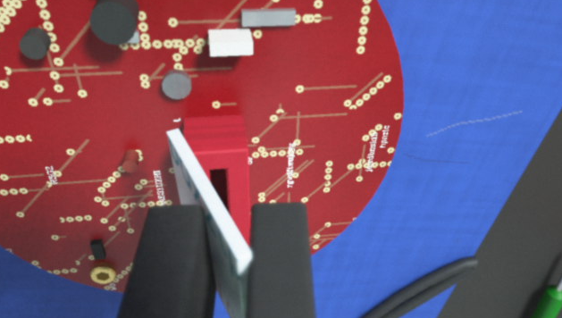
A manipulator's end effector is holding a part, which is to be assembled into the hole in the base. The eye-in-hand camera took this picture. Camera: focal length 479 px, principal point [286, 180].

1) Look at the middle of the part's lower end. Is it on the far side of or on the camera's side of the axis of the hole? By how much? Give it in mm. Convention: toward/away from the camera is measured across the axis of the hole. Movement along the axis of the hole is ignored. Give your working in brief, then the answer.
Leading end at [181, 180], hole at [221, 215]
Gap along the axis ≈ 6.0 mm
Pushed straight in, it lands at [181, 162]
Its miss has a component of 54.2 px towards the camera
Scale that way ≈ 3.61 px/mm
Offset = 54.2 / 3.61 = 15.0 mm
Answer: 15.0 mm to the camera's side
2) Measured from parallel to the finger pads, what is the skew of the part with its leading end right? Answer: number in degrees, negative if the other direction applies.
-26
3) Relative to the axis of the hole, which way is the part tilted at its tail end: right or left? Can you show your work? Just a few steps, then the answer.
Leading end at [181, 180]
30 mm back along its center line: [243, 298]
If it were straight, that would be at [179, 309]
The difference has a component of 64.8 px right
At about 6.86 px/mm, that's 64.8 / 6.86 = 9.4 mm
Its tail end leans asin(9.4 / 30) = 18° that way, so its leading end points left
Answer: right
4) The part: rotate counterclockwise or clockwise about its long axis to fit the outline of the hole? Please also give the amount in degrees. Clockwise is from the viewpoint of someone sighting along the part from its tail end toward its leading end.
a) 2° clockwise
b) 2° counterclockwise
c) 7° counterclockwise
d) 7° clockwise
a
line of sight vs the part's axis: 42°
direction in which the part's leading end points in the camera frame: [-0.46, -0.59, 0.66]
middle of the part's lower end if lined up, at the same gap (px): [222, 234]
